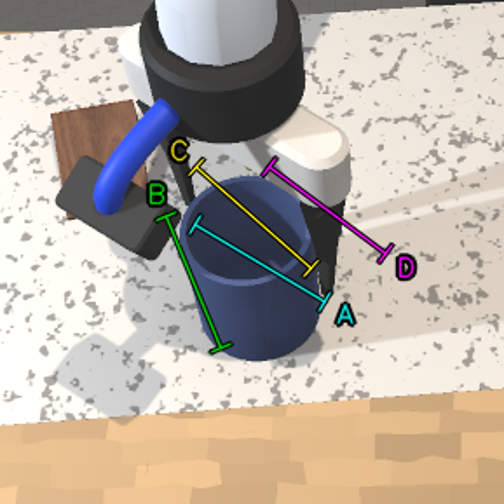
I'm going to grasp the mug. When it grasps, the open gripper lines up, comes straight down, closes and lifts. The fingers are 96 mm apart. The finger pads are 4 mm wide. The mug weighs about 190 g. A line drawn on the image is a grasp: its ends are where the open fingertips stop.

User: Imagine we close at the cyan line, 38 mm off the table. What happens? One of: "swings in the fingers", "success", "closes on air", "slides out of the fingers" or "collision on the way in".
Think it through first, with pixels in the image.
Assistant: Open fingertips: (195, 224) and (324, 301)
Way in: clear.
The fingers overlap it by 47 mm from their tips.
Width at the pads: 71 mm
Once gripped, the pads press on it about 10° from head-on.
Weight: about 190 g
Center of mass: (262, 269), 3 mm horizontally from the middle of where it's gripped
The pads can hold that.
Answer: success
